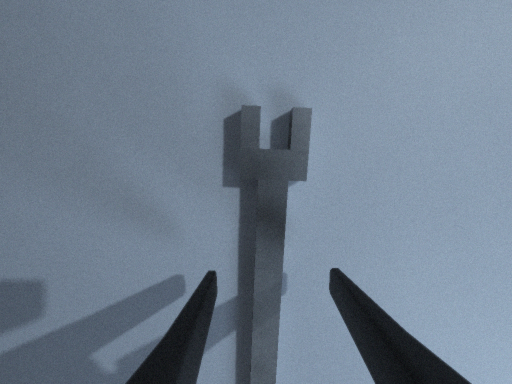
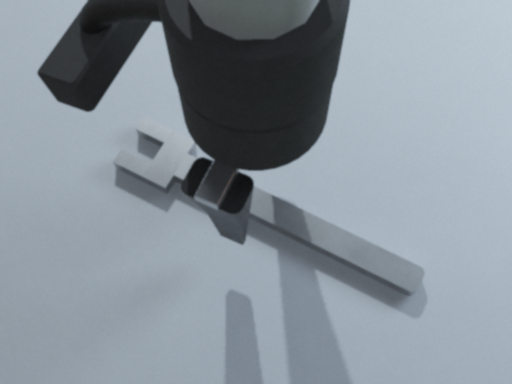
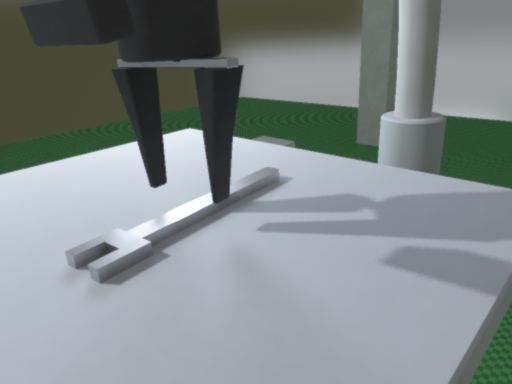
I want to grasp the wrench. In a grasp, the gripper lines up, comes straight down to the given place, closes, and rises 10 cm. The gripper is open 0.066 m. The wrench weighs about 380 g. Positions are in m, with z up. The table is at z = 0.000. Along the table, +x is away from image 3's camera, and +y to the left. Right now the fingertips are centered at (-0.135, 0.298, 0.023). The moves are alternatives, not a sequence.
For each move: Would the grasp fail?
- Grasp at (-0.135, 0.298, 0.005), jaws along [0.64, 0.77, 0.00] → No.
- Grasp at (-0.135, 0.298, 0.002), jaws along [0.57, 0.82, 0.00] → No.
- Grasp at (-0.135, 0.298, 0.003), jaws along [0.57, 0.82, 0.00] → No.
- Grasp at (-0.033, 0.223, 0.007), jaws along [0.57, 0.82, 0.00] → Yes.
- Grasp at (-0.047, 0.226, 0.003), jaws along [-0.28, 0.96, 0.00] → Yes.
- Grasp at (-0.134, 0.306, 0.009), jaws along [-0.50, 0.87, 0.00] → Yes.
